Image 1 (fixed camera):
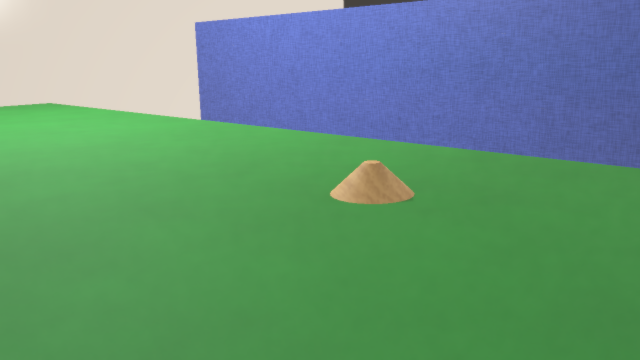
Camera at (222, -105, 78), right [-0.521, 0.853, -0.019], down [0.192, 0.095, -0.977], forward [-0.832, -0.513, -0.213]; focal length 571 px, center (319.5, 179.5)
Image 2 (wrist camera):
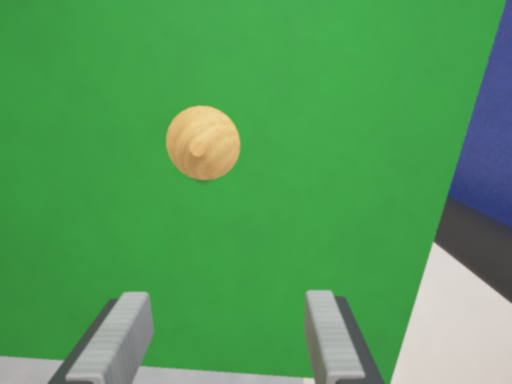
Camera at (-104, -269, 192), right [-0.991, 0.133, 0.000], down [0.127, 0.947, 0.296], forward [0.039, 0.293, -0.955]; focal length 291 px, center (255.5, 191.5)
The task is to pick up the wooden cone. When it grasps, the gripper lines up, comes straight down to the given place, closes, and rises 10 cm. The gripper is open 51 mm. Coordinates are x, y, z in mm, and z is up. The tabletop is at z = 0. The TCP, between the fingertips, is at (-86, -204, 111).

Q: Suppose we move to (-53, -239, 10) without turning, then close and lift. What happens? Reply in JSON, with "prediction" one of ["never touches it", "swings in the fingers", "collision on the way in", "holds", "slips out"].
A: {"prediction": "slips out"}
